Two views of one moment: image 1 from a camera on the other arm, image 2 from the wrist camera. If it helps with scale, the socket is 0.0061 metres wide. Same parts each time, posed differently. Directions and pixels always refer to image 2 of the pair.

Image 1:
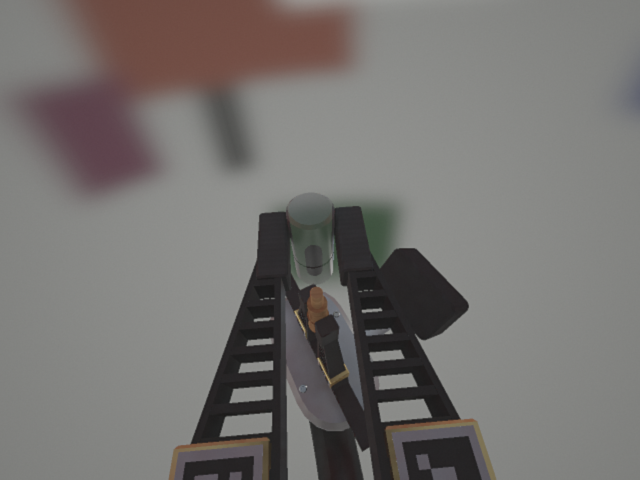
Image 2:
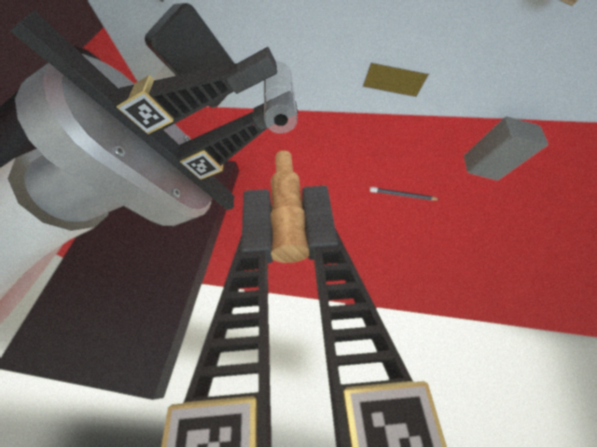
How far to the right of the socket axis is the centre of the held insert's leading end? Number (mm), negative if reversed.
0
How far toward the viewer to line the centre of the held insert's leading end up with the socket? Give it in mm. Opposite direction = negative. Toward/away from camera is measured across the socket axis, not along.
0
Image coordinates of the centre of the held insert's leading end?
[283, 156]
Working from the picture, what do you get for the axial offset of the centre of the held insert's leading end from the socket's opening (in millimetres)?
21 mm

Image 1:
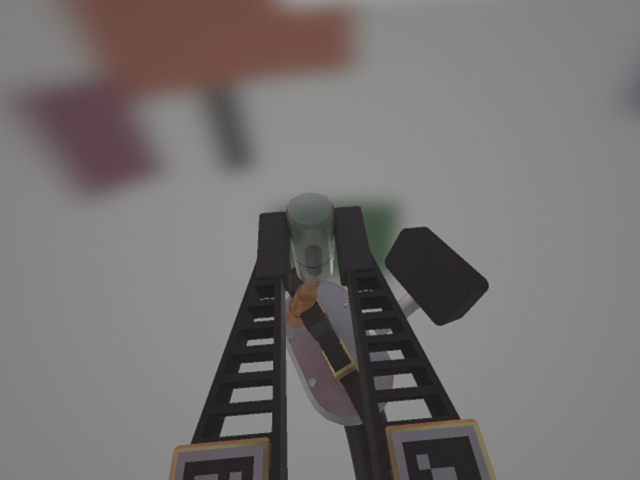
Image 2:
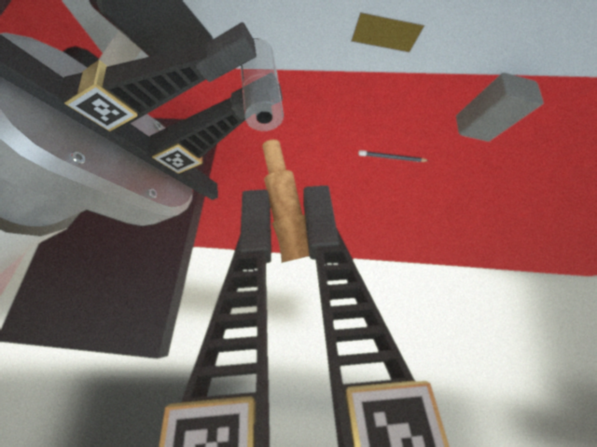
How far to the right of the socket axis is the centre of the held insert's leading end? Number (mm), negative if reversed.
+1
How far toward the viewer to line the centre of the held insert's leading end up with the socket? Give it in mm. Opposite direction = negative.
+1
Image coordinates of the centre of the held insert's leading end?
[270, 143]
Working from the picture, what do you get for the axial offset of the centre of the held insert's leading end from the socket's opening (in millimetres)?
12 mm

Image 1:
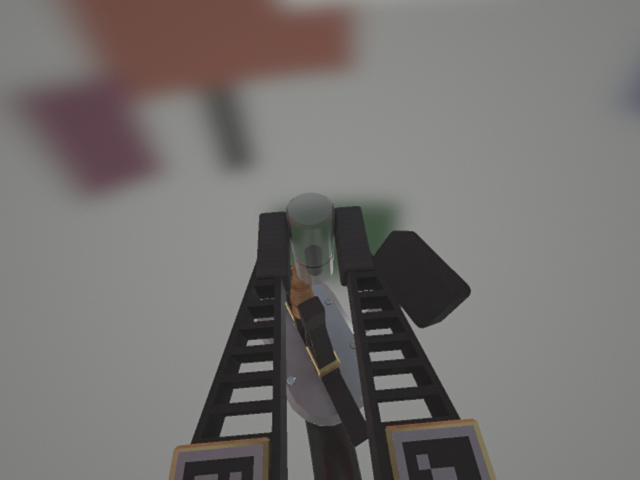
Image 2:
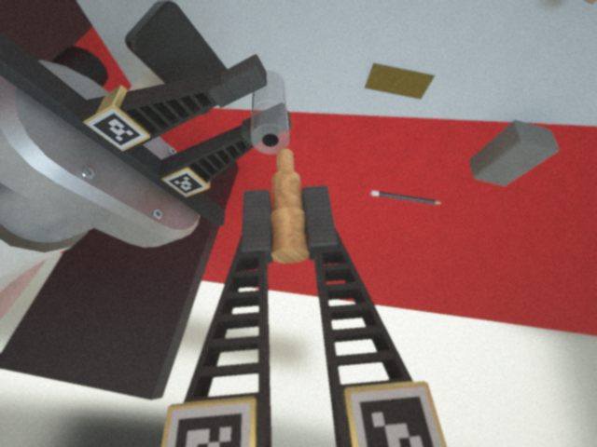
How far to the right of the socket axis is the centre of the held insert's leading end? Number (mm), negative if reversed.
+5
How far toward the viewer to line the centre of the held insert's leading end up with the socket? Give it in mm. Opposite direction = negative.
+4
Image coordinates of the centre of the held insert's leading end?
[284, 154]
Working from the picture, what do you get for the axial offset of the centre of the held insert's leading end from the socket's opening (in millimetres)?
3 mm

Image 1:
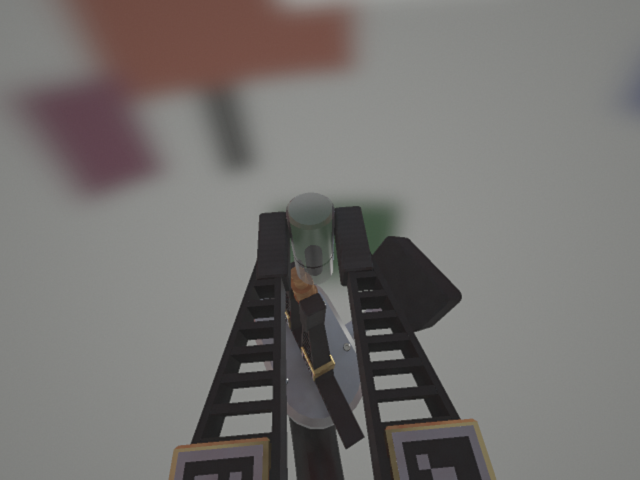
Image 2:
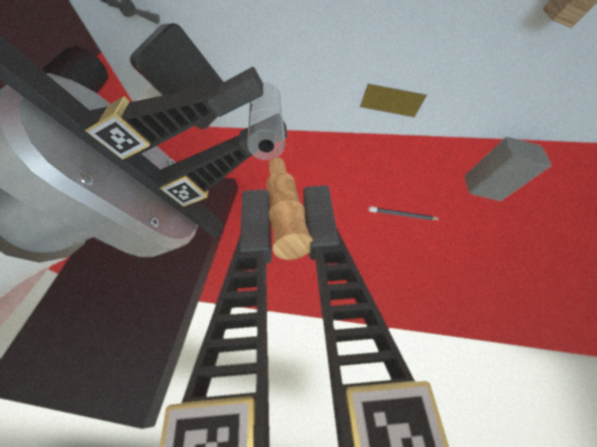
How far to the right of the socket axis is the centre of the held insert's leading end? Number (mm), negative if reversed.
+4
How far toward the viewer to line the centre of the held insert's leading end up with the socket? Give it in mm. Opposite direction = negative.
+6
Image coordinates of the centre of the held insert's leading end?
[276, 164]
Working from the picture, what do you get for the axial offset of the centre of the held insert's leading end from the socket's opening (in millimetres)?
3 mm

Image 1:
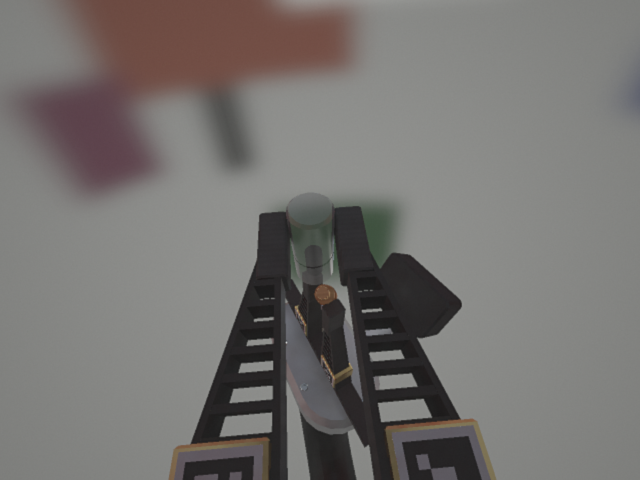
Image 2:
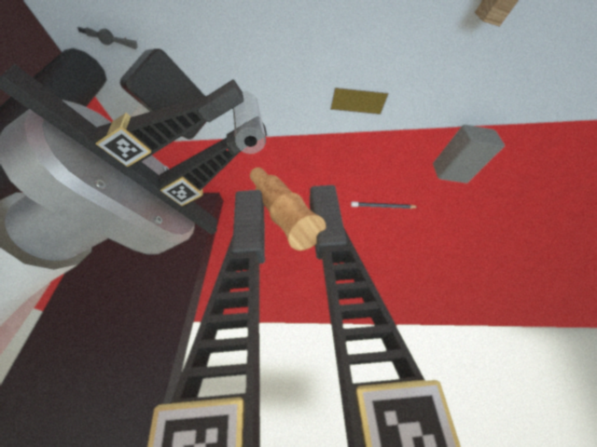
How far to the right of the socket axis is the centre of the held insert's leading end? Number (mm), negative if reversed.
+1
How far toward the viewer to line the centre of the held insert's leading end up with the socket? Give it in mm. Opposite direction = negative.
-3
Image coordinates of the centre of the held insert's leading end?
[257, 174]
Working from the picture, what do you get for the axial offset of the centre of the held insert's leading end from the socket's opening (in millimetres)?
27 mm
